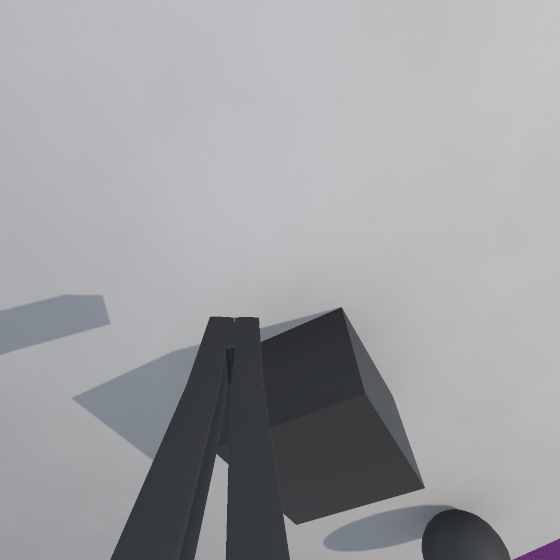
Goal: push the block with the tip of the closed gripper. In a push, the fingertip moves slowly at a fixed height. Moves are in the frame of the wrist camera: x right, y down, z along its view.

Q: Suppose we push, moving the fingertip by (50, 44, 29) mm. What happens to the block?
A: It slides, and turns clockwise by about 35° (seen from above).

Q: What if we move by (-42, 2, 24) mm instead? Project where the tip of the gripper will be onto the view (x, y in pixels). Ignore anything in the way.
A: (135, 330)

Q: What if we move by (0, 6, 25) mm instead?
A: (243, 341)
